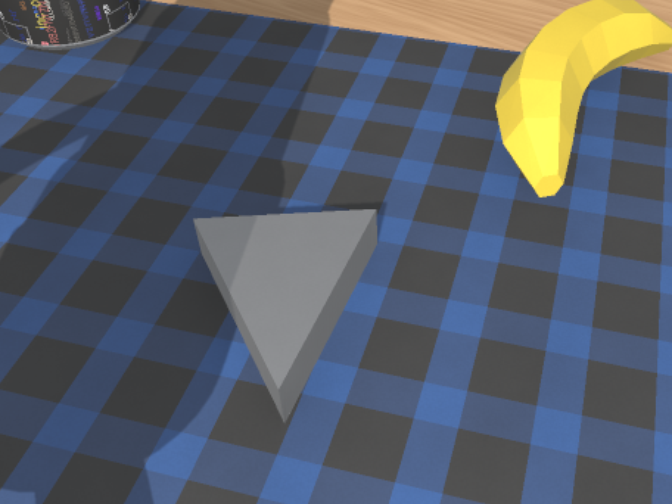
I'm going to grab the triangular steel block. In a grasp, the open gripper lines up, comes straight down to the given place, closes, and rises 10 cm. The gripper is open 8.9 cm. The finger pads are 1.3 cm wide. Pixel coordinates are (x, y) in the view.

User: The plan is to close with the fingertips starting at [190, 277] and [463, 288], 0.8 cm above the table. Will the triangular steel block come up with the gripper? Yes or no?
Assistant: Yes
